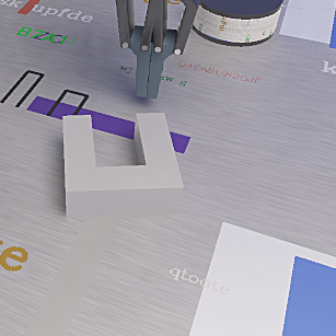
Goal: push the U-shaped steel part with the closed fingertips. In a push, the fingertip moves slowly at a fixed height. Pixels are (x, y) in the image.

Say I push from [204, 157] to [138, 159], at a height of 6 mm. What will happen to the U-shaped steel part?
It slides, and turns counterclockwise by about 10° (seen from above).
